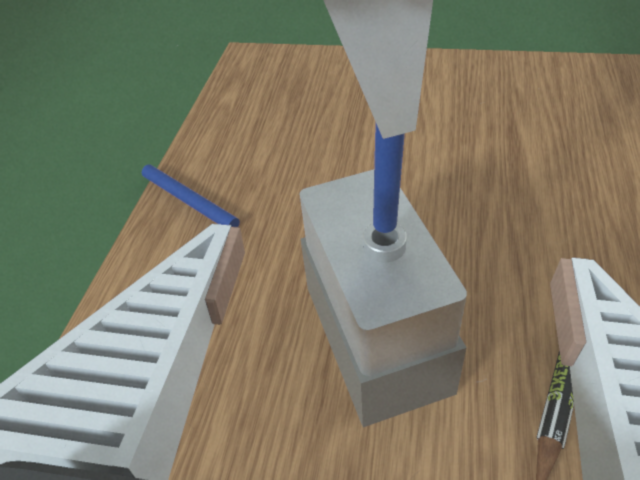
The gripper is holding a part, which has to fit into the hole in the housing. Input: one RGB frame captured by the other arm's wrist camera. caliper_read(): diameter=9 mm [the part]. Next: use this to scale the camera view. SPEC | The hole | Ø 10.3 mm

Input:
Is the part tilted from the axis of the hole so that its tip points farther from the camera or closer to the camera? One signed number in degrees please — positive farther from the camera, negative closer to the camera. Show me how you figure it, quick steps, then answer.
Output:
Tip at (384, 223)
30 mm back along its center line: (387, 168)
If it were straight, that would be at (385, 160)
The difference has a component of 7.5 px closer to the camera
At about 1.96 px/mm, that's 7.5 / 1.96 = 3.8 mm
Its top leans asin(3.8 / 30) = 7° that way, so its tip points farther from the camera
=> 7
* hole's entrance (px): (384, 235)
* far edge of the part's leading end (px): (385, 213)
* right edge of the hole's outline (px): (398, 235)
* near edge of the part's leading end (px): (384, 232)
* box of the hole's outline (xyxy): [371, 225, 398, 245]
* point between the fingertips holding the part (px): (391, 108)
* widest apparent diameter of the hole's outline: 27 px
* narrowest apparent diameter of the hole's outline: 20 px
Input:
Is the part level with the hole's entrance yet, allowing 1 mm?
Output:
no
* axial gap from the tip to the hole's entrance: 6.2 mm
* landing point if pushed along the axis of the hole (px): (384, 234)
